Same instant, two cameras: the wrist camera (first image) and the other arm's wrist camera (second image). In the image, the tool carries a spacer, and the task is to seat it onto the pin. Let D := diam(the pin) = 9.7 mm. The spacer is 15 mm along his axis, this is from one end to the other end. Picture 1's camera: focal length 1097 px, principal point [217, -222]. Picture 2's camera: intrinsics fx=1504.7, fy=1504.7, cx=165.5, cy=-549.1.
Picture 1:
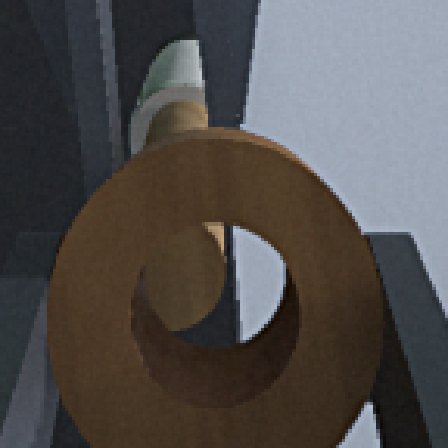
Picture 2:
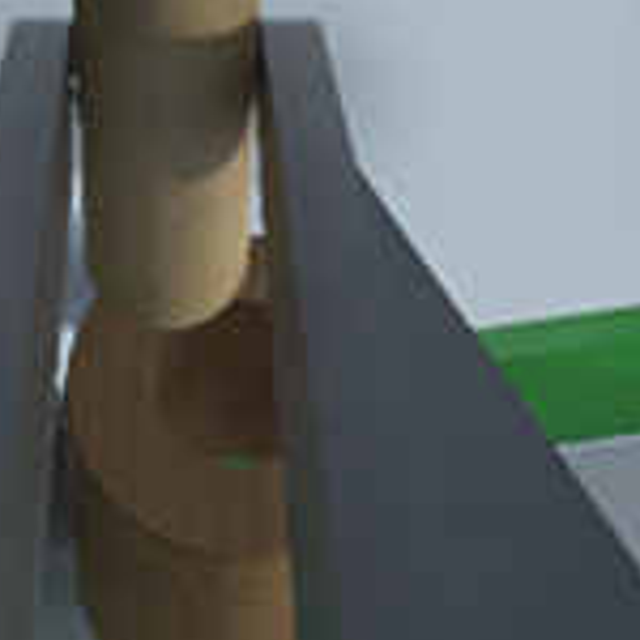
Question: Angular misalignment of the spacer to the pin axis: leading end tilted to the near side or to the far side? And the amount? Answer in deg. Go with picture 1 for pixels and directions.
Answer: 7.6° to the far side
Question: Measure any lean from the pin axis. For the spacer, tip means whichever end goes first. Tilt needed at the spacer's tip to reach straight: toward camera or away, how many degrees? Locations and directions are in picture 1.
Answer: Toward, 7.6°
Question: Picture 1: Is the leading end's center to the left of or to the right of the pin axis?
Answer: Right
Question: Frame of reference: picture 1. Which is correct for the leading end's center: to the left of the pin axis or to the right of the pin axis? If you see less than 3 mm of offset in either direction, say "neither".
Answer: Right
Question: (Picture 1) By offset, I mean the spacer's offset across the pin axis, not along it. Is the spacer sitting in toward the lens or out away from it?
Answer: in
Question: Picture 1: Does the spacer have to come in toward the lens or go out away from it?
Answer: out
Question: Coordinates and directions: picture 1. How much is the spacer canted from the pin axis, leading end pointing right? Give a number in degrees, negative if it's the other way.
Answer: 0.7
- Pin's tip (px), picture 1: [167, 271]
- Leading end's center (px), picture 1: [214, 271]
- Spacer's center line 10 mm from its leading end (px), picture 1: [214, 297]
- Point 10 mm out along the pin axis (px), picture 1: [162, 313]
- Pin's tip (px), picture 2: [166, 246]
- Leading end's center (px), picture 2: [236, 377]
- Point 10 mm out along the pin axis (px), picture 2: [166, 343]
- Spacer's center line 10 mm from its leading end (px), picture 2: [235, 486]
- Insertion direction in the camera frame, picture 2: [0.00, -0.86, -0.50]
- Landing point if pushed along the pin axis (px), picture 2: [240, 285]
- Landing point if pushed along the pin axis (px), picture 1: [214, 234]
